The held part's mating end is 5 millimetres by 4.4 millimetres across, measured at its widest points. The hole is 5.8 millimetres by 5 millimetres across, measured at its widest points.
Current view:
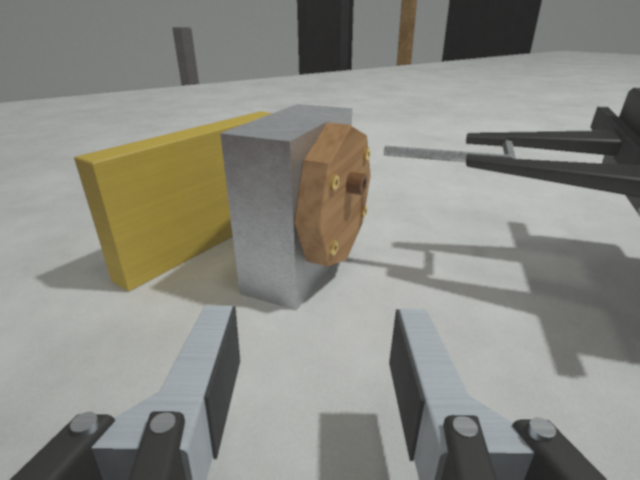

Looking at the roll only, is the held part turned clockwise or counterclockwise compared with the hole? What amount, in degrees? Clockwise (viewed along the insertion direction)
Can't tell exactly from this view: probably between 25° clockwise and 18° counterclockwise. I'd look again from closer, or from another side.
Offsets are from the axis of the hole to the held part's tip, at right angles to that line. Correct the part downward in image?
Yes
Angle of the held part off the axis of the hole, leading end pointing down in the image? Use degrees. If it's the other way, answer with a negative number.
2
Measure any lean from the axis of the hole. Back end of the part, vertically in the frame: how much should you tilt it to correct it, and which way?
2°, down
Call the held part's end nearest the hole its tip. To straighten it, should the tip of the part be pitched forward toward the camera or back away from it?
The tip should be pitched back away from the camera.
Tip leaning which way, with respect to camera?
Toward the camera.
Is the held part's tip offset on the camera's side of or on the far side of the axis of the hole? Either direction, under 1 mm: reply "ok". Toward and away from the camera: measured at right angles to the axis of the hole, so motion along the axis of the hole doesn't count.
far side
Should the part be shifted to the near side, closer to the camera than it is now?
Yes
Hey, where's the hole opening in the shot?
(364, 184)
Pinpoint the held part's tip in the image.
(384, 150)
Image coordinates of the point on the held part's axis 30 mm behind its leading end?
(449, 155)
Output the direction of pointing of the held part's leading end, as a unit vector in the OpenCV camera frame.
[-0.96, -0.13, 0.25]
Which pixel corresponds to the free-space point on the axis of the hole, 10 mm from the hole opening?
(386, 187)
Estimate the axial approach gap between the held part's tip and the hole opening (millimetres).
1.9 mm
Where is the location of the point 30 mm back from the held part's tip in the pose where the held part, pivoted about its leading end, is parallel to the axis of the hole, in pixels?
(448, 158)
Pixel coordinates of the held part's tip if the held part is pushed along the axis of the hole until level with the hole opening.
(380, 150)
